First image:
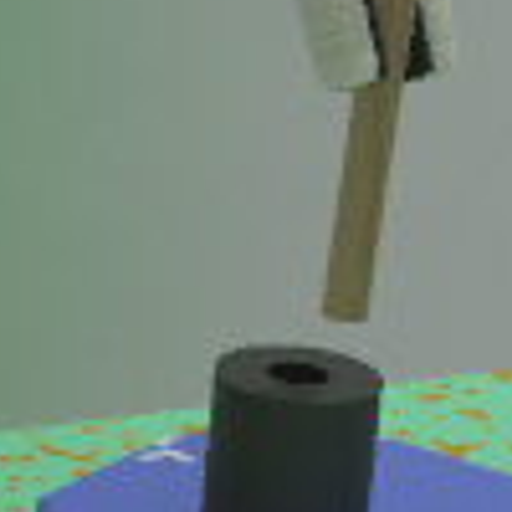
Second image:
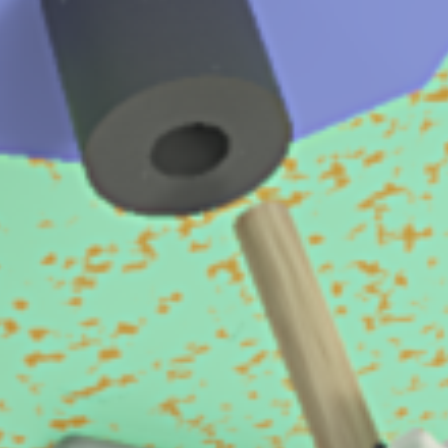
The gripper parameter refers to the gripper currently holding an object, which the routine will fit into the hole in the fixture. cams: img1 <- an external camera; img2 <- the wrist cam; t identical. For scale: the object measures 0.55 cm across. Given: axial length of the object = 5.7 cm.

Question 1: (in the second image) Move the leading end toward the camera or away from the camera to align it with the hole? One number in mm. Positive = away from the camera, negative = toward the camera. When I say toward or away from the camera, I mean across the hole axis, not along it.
-2.3

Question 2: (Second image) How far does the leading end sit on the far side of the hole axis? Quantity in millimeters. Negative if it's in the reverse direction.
2.3
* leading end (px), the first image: [344, 315]
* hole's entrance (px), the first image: [298, 373]
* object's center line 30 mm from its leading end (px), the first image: [381, 66]
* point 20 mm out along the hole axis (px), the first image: [315, 209]
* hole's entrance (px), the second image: [190, 151]
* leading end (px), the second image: [262, 220]
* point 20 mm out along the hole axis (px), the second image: [243, 324]
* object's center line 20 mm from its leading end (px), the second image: [330, 398]
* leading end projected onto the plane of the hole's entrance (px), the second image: [239, 153]
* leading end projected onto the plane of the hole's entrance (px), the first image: [337, 383]

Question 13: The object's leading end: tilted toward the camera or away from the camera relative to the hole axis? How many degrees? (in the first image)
away, 0.1°
